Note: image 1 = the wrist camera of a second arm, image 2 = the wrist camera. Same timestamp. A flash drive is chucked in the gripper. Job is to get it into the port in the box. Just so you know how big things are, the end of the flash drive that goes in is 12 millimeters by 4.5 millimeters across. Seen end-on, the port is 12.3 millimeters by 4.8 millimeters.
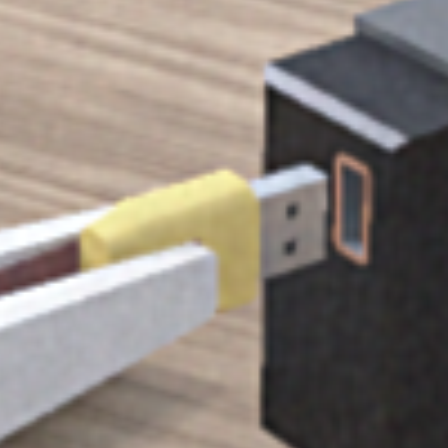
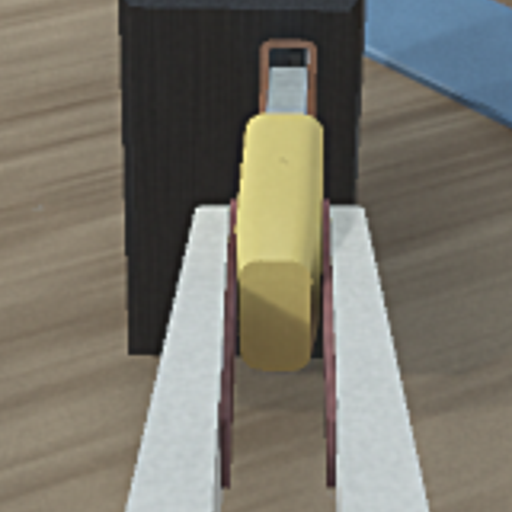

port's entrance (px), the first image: (352,209)
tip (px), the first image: (316,211)
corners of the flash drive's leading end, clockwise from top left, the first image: (307,163), (327,175), (326,259), (305,246)
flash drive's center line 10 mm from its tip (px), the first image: (253,231)
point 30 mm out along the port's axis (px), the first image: (167,277)
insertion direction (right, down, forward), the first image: [0.82, -0.33, 0.47]
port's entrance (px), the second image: (287,89)
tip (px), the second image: (288,108)
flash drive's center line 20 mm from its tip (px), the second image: (281,221)
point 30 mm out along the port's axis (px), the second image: (287,261)
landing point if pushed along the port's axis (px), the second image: (288,77)
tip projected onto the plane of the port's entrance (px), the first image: (353,198)
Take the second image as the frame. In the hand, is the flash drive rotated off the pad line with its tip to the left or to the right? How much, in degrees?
2 deg right
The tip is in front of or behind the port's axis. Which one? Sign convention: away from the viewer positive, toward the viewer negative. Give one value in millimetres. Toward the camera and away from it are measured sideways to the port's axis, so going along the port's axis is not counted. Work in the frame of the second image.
-1.7
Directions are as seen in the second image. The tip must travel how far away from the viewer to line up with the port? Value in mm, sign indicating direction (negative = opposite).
1.7
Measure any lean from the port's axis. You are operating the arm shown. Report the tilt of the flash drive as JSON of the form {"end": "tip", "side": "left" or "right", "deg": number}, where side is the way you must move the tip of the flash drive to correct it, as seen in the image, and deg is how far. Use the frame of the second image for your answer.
{"end": "tip", "side": "left", "deg": 2}
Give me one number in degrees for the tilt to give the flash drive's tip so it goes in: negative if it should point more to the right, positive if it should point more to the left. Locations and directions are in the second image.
+2°
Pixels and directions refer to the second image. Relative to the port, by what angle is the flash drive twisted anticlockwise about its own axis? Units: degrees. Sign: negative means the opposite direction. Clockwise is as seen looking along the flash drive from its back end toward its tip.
1
